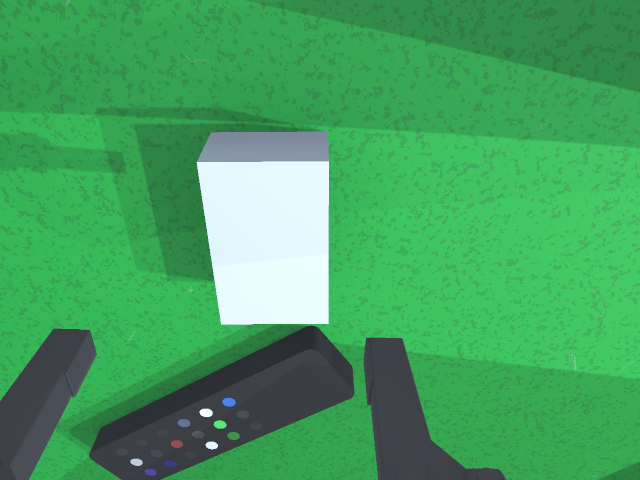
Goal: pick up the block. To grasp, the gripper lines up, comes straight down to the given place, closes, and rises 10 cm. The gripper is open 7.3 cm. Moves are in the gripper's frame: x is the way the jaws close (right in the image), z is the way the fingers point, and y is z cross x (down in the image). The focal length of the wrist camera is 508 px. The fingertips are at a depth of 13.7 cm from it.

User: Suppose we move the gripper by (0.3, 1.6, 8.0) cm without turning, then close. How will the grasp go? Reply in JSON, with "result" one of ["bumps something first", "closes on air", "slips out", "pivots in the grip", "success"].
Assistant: {"result": "success"}

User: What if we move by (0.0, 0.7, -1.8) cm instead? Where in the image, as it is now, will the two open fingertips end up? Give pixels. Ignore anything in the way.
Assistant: (71, 415) and (367, 423)

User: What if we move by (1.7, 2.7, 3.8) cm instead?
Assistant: (195, 322) and (397, 328)

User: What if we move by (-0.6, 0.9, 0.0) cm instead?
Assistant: (79, 366) and (340, 373)

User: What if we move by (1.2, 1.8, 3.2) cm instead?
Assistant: (177, 314) and (389, 320)

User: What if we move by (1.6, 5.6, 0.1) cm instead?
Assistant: (178, 464) and (398, 469)

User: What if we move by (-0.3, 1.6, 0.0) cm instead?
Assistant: (95, 383) and (350, 389)

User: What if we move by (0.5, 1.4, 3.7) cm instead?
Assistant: (158, 296) and (368, 302)
